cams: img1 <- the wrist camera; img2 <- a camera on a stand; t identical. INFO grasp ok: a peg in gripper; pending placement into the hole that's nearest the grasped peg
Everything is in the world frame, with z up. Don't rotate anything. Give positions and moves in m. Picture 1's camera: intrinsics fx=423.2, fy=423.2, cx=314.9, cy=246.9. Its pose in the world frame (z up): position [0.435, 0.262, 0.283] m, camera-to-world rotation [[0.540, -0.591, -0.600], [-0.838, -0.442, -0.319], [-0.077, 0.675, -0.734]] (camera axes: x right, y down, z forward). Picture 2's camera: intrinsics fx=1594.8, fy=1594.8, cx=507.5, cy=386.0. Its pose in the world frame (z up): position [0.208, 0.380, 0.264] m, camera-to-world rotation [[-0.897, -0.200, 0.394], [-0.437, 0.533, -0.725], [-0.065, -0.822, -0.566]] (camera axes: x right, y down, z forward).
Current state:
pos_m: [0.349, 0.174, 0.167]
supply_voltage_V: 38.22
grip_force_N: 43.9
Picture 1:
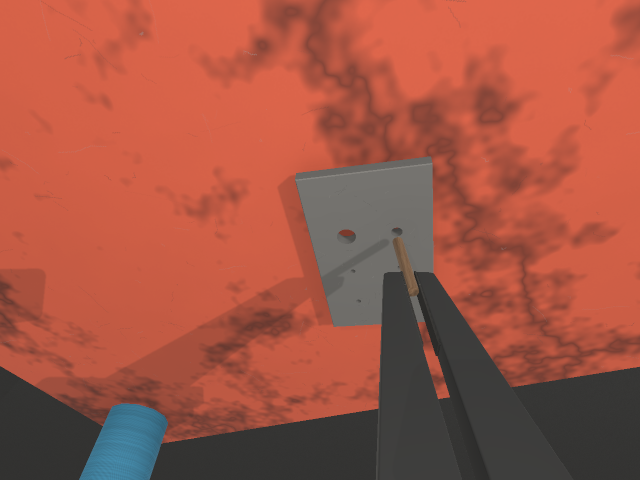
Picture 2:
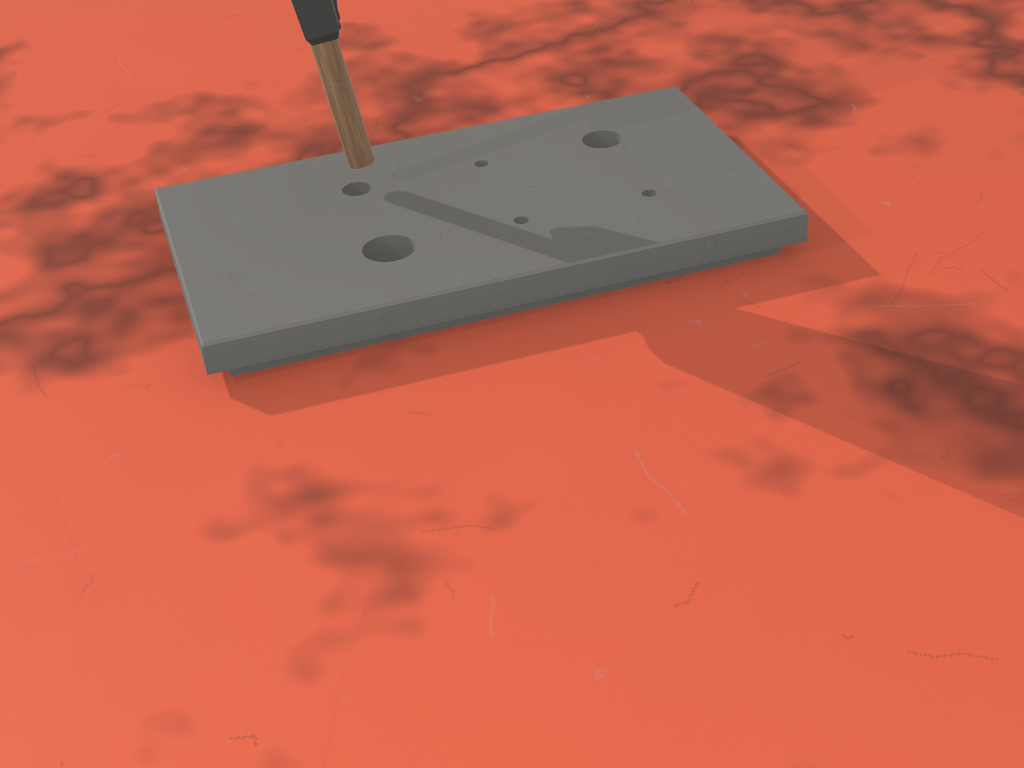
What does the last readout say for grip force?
43.9 N
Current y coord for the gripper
0.174 m
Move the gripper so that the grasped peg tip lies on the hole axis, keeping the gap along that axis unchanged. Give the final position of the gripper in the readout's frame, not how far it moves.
[0.350, 0.175, 0.167]
